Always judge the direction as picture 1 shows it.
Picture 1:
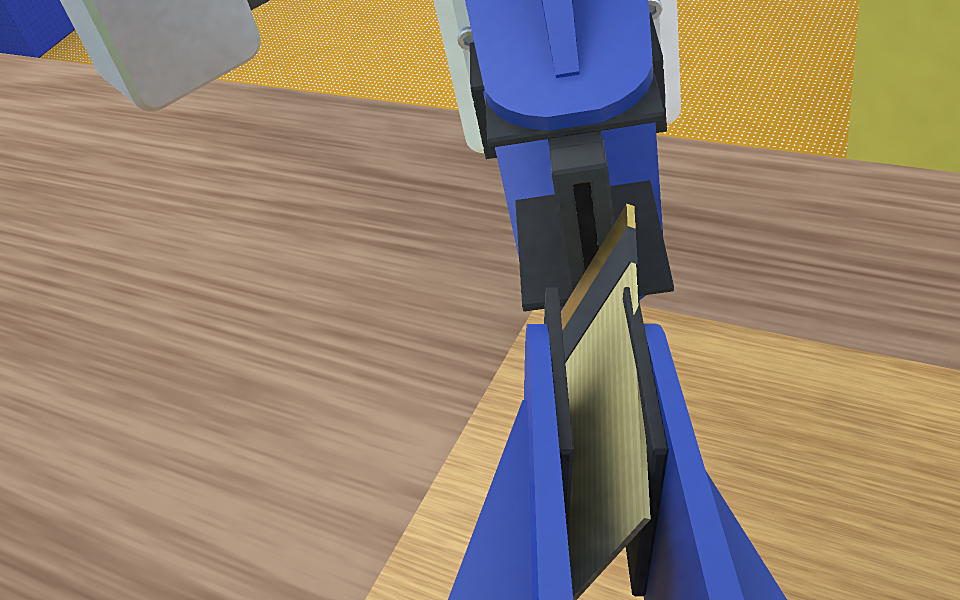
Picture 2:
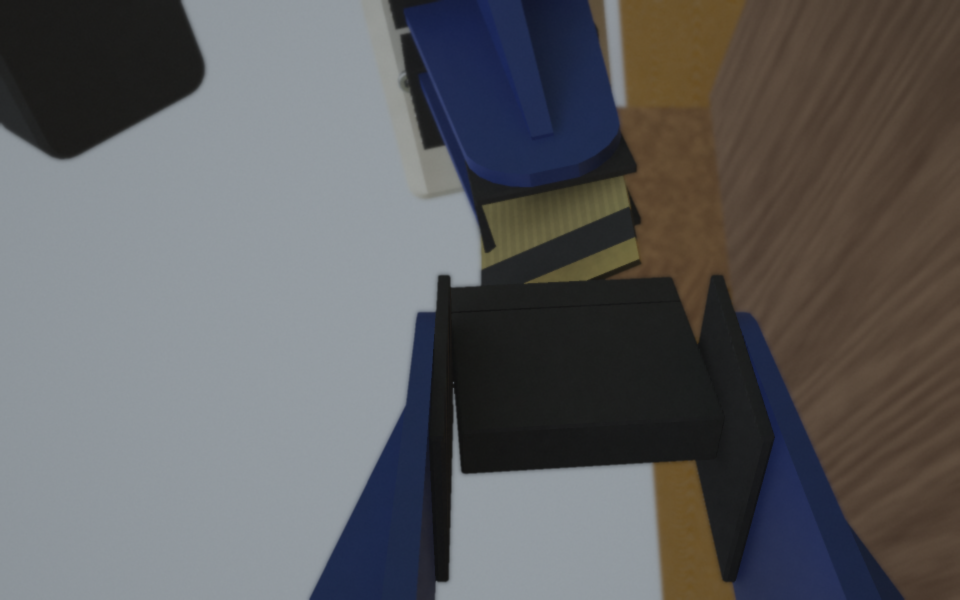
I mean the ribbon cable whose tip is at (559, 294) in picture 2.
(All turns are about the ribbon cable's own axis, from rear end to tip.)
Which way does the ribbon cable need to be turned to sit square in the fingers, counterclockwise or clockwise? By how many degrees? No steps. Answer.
counterclockwise, 20°
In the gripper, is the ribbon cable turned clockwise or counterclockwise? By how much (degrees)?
clockwise, 20°
